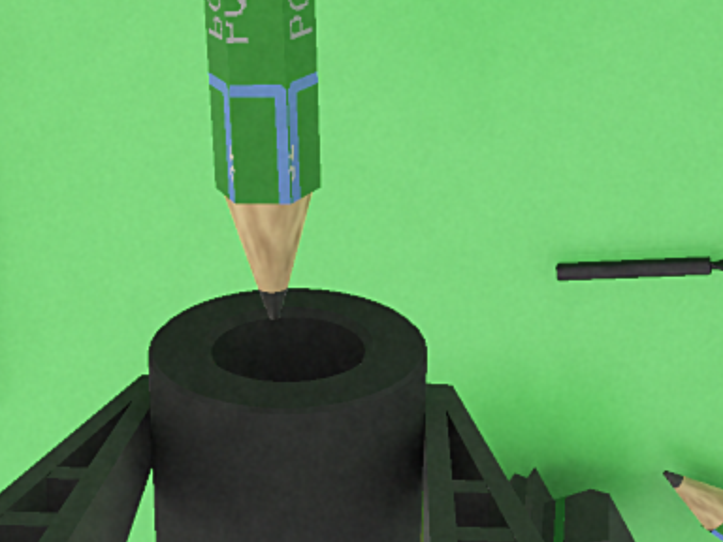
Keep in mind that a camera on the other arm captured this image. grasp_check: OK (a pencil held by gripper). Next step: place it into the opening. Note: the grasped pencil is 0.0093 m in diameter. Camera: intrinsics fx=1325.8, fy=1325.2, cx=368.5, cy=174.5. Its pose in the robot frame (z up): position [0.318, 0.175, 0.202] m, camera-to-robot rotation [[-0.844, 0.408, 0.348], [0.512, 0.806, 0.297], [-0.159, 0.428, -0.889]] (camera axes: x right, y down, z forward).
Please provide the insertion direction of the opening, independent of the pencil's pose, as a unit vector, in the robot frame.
[0.51, 0.85, 0.12]
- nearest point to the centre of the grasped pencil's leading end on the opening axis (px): (288, 307)
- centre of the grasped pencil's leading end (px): (274, 317)
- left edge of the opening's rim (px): (211, 343)
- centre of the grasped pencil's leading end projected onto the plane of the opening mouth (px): (274, 352)
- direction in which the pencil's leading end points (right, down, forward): [0.02, 0.94, 0.34]
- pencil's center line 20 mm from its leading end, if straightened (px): (273, 105)
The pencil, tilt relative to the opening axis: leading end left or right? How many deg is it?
right, 2°
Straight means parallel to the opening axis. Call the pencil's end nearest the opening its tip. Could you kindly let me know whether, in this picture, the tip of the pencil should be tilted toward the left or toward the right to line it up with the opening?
The tip should be tilted toward the left.
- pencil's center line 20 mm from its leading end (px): (264, 107)
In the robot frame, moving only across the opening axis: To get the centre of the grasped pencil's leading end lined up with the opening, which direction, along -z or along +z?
-z
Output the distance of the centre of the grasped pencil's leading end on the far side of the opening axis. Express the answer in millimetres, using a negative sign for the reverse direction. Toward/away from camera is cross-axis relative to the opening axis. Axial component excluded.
-2.1
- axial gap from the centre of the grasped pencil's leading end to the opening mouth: 3.5 mm
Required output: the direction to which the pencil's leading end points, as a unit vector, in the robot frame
[0.49, 0.87, 0.09]
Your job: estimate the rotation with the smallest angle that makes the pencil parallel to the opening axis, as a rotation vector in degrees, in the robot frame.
[1, -1, -2]
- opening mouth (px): (288, 342)
